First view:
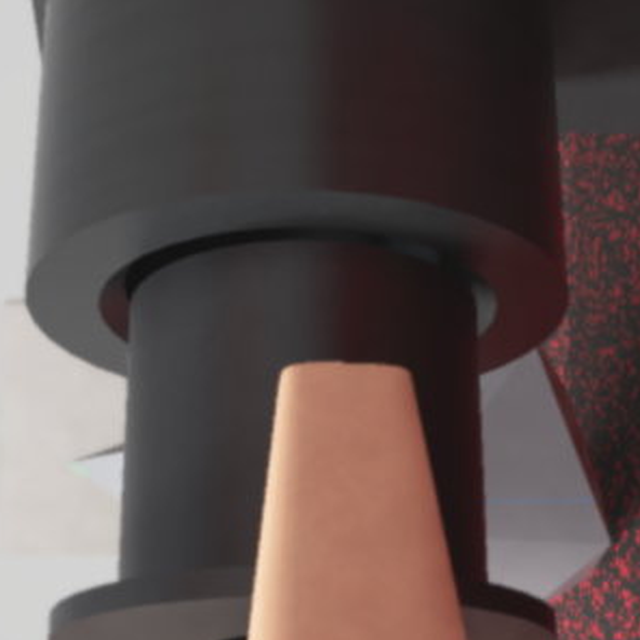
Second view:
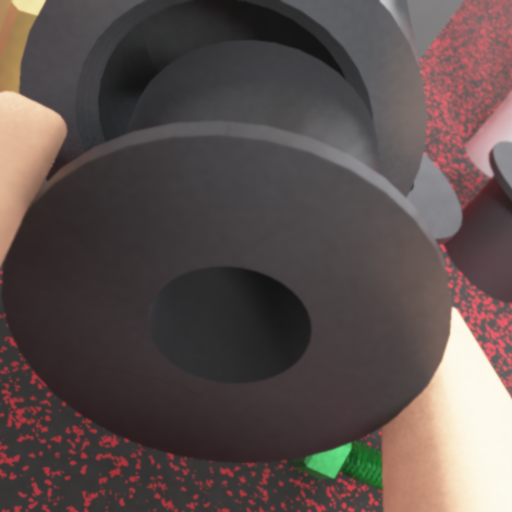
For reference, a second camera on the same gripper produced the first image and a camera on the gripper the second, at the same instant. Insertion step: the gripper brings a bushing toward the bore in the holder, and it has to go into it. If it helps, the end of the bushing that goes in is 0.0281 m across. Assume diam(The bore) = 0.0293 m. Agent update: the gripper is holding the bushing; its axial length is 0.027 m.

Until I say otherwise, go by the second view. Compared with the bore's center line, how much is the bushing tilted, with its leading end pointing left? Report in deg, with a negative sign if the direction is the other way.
0
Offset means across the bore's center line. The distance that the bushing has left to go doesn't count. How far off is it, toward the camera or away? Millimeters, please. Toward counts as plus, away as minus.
-1.5 mm
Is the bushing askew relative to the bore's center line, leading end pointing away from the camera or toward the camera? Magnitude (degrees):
0°
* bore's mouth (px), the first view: (297, 313)
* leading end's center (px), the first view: (303, 314)
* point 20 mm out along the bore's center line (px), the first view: (296, 544)
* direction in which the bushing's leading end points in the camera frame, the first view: [0.00, -0.93, 0.36]
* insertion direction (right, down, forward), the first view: [0.00, -0.93, 0.36]
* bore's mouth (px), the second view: (226, 133)
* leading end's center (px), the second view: (254, 158)
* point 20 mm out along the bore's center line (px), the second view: (203, 242)
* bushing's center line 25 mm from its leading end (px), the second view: (233, 309)
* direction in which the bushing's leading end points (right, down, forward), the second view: [0.00, -0.64, 0.77]
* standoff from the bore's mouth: 1.7 mm
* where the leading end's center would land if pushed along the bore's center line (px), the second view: (255, 150)
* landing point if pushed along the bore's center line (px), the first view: (303, 295)
